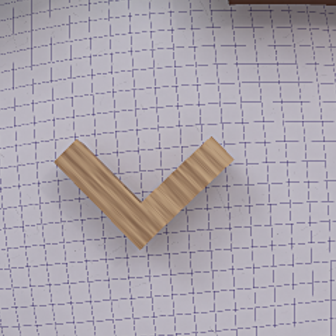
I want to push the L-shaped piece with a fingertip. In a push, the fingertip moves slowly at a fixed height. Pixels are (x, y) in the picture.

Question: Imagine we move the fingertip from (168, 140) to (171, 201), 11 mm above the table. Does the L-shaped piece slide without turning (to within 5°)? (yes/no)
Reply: no
